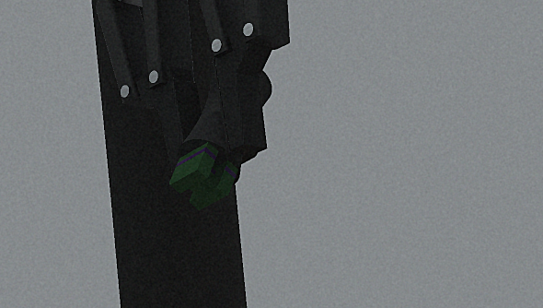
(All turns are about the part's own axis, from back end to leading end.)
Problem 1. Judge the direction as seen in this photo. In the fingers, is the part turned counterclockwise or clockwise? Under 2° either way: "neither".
counterclockwise
